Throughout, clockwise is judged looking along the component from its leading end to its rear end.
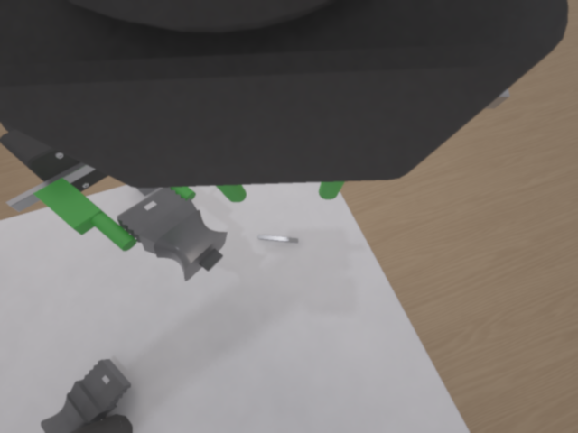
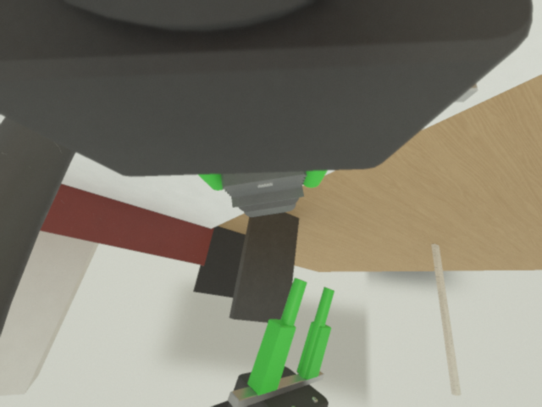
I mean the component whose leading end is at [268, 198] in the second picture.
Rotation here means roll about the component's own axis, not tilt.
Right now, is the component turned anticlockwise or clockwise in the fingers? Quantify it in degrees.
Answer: Clockwise, 7 deg
